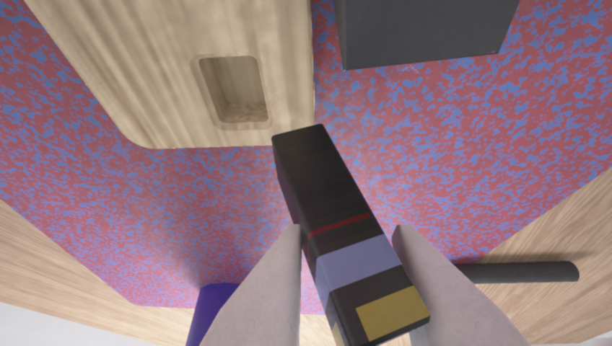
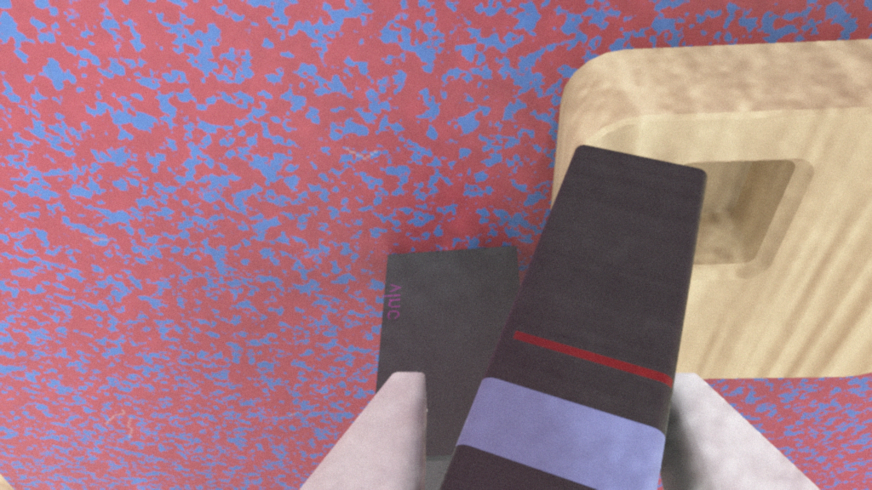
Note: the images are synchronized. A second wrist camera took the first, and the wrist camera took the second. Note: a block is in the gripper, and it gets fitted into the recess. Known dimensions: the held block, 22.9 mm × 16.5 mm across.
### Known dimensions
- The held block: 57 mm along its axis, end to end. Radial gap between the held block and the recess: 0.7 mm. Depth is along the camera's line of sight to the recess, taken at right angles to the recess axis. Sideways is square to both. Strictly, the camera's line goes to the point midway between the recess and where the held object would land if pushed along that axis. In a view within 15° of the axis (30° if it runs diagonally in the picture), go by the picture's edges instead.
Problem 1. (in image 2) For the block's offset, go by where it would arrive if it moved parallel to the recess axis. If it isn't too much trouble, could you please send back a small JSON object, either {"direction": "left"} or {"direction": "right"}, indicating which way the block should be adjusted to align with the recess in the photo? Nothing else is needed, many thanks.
{"direction": "right"}
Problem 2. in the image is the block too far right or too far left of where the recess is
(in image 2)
too far left
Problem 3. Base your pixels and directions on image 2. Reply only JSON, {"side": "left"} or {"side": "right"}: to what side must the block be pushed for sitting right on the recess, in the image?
{"side": "right"}
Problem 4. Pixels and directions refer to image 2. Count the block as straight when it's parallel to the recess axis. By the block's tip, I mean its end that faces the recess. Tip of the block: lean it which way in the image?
Left
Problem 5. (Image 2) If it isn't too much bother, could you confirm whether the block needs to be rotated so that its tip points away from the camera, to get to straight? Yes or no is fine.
No
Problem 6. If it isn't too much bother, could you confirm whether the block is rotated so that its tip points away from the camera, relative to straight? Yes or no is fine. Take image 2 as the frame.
Yes
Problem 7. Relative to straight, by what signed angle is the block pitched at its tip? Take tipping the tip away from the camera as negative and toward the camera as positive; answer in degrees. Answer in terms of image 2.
-12°
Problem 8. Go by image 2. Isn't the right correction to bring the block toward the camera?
No
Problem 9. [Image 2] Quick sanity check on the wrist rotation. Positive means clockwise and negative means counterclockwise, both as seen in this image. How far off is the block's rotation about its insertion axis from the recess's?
2°
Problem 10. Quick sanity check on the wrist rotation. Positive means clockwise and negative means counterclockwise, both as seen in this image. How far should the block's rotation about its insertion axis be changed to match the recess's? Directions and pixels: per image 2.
-2°
